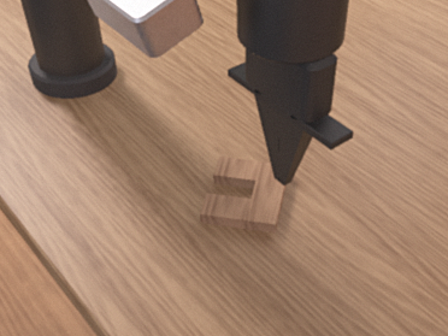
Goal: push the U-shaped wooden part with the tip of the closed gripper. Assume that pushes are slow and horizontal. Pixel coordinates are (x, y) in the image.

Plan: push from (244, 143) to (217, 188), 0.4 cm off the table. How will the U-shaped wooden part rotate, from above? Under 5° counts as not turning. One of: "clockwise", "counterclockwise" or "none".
counterclockwise
